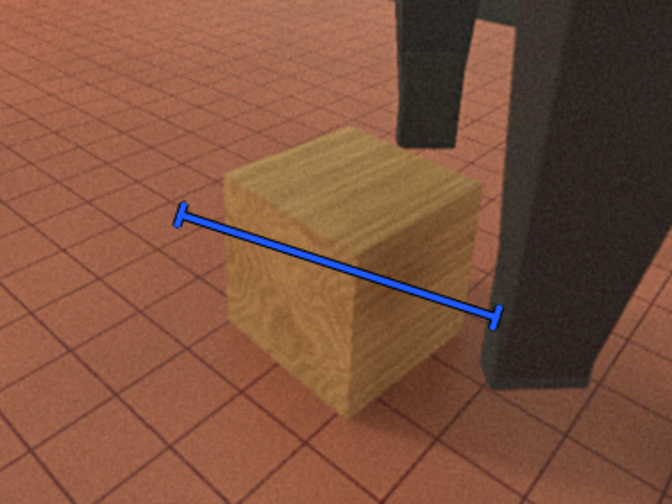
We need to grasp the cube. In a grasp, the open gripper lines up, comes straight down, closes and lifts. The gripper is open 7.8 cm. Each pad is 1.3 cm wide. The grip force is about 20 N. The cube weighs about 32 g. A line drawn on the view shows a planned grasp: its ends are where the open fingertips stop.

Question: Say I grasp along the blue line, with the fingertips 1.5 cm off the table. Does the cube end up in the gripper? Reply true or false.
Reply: true
